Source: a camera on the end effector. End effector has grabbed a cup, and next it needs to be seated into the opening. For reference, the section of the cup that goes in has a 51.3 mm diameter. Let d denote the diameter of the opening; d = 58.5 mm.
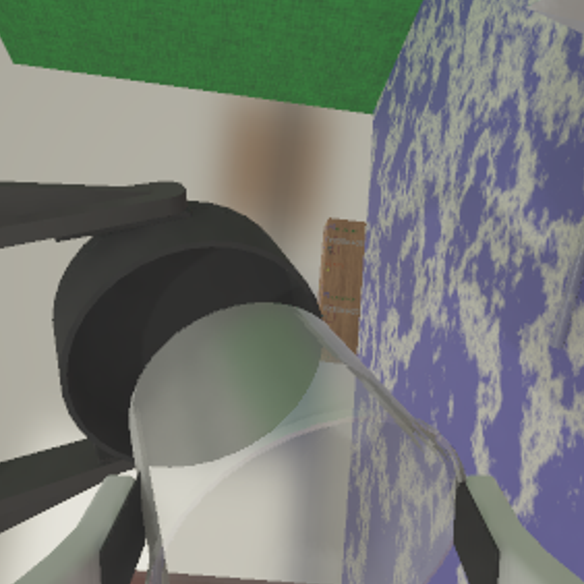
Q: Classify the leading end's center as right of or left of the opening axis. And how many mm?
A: Right, 5.2 mm
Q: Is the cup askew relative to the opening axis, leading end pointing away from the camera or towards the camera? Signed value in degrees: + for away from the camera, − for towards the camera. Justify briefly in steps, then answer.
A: If it were straight, the cup would be seen about 41° from end-on
It's seen about 42° from end-on
Its rear end leans 42 - 41 = 1° away from the camera, so its leading end points towards the camera
Answer: -1
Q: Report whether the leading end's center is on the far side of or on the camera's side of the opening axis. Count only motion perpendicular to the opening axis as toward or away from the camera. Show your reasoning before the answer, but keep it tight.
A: Leading end at [244, 401], opening at [200, 362]
Gap along the axis ≈ 9.9 mm
Pushed straight in, it lands at [232, 376]
Its miss has a component of 26.4 px away from the camera
Scale that way ≈ 3.37 px/mm
Offset = 26.4 / 3.37 = 7.8 mm
Answer: Far side
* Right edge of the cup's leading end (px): [344, 352]
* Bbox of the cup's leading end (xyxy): [129, 303, 347, 489]
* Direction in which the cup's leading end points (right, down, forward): [-0.36, -0.45, 0.81]
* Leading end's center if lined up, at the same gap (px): [211, 387]
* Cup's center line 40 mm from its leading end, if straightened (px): [310, 536]
